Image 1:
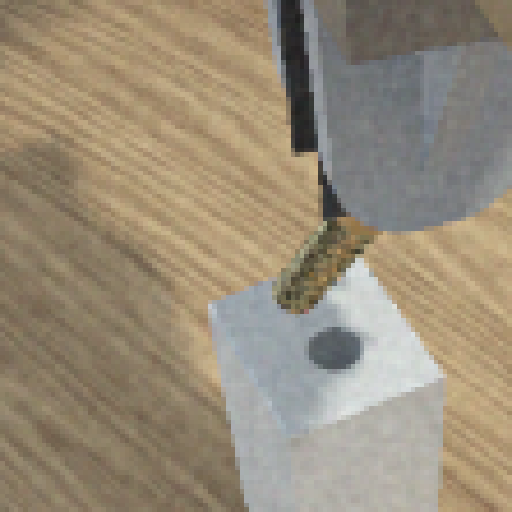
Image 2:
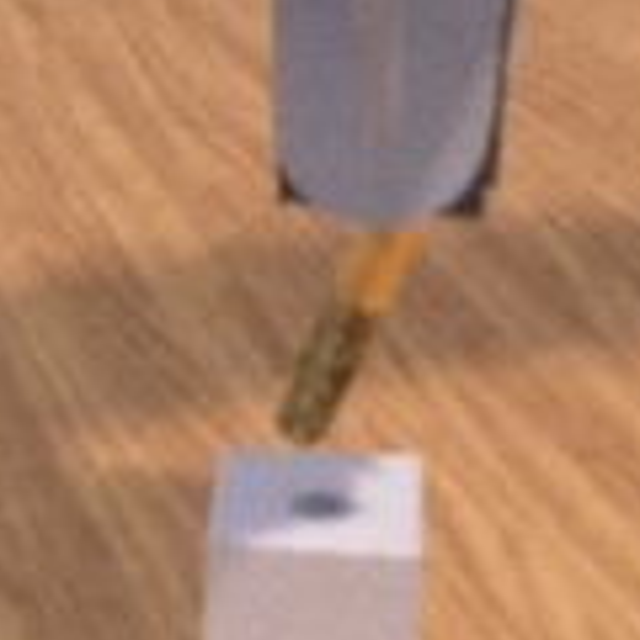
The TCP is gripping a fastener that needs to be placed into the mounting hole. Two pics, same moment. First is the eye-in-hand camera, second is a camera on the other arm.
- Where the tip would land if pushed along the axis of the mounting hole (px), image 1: [297, 328]
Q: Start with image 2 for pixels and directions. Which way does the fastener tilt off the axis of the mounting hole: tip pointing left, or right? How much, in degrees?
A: Left, 16°
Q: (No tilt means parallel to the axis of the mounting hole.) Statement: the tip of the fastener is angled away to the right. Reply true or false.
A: false
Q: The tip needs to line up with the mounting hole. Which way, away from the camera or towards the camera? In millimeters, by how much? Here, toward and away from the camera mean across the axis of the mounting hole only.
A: Towards, 5.4 mm
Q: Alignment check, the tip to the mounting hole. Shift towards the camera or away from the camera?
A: Towards
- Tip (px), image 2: [299, 426]
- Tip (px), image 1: [293, 294]
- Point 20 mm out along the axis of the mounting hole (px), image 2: [331, 323]
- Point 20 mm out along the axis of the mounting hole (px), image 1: [327, 238]
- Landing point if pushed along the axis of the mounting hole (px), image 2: [296, 484]
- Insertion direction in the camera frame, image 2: [-0.01, 0.91, 0.42]
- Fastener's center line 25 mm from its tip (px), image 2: [378, 257]
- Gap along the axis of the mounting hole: 6.5 mm
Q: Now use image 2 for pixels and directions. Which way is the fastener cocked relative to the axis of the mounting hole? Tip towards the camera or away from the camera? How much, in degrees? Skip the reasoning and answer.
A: Away, 24°
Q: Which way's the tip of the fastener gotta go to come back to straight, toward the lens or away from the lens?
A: Toward
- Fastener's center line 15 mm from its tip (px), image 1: [341, 238]
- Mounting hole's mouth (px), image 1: [334, 349]
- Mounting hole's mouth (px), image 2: [320, 505]
